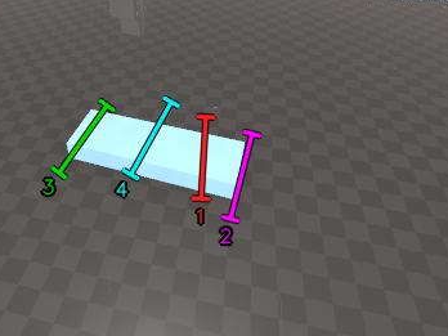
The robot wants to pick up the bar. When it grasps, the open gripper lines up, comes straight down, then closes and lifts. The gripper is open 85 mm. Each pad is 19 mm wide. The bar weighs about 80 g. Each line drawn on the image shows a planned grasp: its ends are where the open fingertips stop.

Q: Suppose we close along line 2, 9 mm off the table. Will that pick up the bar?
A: Yes.
